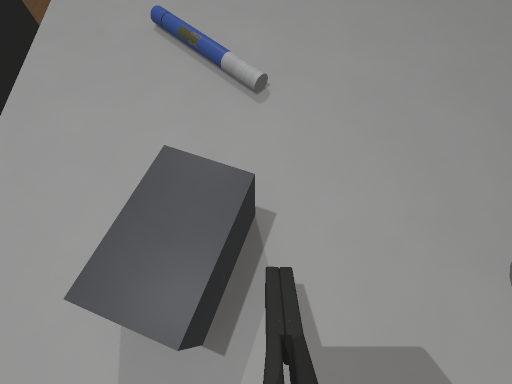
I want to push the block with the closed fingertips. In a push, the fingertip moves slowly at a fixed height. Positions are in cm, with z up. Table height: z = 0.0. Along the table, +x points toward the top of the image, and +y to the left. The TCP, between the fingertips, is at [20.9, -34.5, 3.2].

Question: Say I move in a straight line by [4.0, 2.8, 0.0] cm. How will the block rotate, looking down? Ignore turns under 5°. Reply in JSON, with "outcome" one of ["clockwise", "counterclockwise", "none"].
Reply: {"outcome": "counterclockwise"}
